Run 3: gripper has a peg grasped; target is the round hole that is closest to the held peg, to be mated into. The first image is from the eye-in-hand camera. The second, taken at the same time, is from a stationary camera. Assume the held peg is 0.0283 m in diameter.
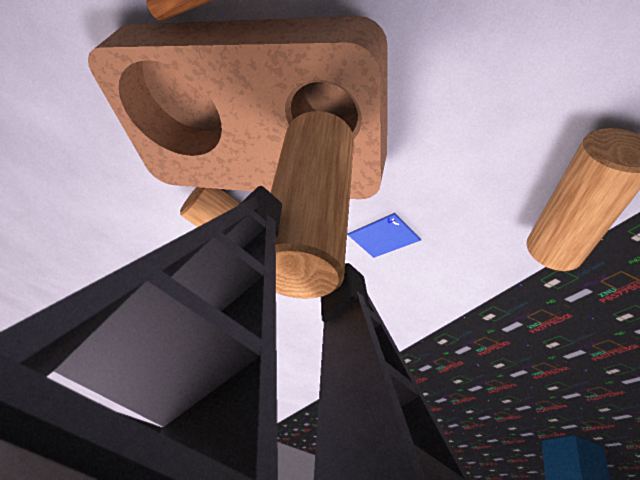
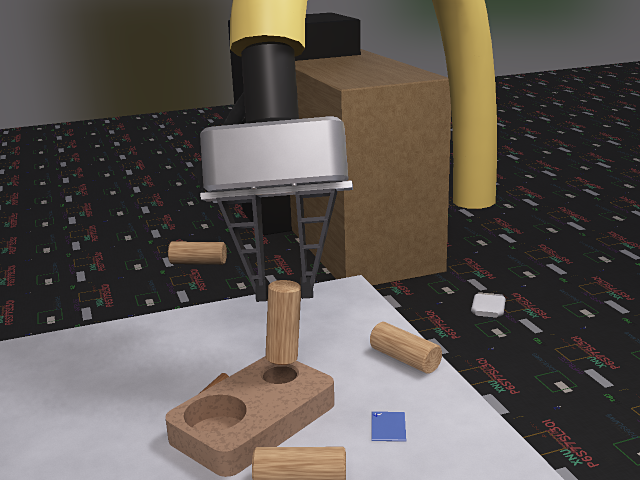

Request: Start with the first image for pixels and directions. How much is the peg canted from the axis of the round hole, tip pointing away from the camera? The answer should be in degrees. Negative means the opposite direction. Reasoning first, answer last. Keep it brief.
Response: If it were straight, the peg would be seen about 39° from end-on
It's seen about 37° from end-on
Its rear end leans 39 - 37 = 2° nearer to the camera, so its tip points further from the camera
Answer: 2
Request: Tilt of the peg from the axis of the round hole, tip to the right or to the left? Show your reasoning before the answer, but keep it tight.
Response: Tip at (319, 139)
50 mm back along its center line: (304, 231)
If it were straight, that would be at (285, 229)
The difference has a component of 18.6 px to the right
At about 3.0 px/mm, that's 18.6 / 3.0 = 6.2 mm
Its rear end leans asin(6.2 / 50) = 7° that way, so its tip points to the left
Answer: left
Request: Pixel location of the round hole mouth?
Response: (322, 116)
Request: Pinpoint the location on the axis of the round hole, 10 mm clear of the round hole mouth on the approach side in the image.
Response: (317, 130)
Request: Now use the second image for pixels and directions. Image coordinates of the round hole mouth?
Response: (279, 373)
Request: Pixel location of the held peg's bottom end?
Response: (281, 358)
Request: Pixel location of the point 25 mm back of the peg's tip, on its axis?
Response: (282, 332)
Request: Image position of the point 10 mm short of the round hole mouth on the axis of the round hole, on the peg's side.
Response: (279, 363)
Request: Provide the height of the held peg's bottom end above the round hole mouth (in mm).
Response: 14.3
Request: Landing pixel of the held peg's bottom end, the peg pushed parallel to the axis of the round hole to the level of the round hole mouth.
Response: (282, 372)
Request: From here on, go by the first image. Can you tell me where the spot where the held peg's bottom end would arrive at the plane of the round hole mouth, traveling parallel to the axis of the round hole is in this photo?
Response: (327, 119)
